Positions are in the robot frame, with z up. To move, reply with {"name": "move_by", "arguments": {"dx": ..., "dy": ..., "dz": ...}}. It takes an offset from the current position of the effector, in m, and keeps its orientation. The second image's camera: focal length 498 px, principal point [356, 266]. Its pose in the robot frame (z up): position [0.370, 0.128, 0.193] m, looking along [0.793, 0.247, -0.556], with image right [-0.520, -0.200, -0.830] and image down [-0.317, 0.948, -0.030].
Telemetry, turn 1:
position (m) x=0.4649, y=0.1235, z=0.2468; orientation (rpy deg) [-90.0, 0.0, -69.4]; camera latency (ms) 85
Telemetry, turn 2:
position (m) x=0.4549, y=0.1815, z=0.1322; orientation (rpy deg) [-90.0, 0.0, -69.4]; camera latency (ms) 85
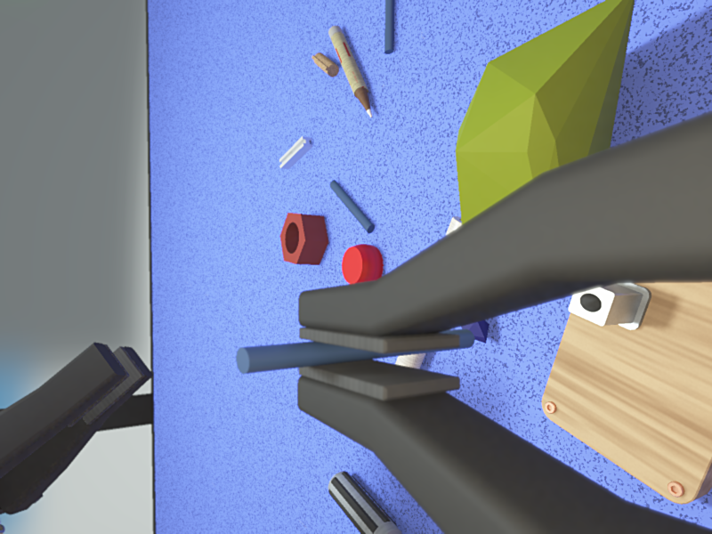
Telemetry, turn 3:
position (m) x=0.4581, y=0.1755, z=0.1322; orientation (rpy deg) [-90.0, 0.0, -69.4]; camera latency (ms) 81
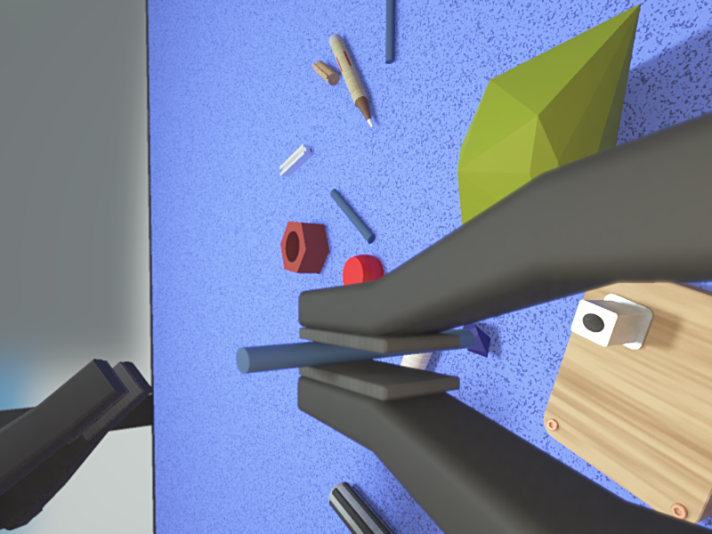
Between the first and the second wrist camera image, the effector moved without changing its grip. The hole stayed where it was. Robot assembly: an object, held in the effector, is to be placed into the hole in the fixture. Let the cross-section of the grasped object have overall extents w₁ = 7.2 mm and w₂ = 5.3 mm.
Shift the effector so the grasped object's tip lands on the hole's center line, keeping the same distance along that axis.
{"name": "move_by", "arguments": {"dx": 0.0014, "dy": -0.0018, "dz": 0.0000}}
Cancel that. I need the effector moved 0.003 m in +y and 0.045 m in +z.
{"name": "move_by", "arguments": {"dx": 0.0000, "dy": 0.0030, "dz": 0.0450}}
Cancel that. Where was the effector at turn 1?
x=0.4649, y=0.1235, z=0.2468
